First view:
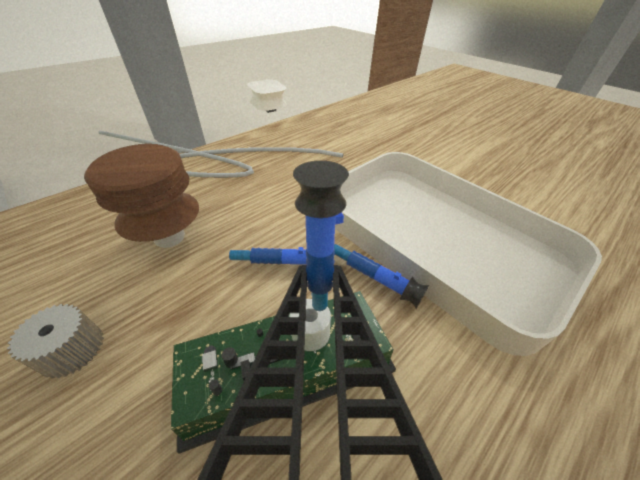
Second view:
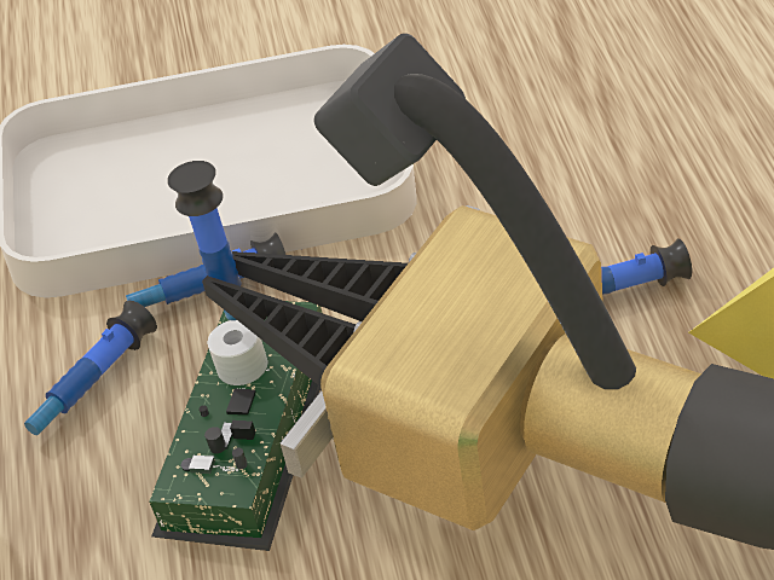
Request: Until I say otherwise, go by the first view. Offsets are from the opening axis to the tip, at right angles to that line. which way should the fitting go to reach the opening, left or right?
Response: left
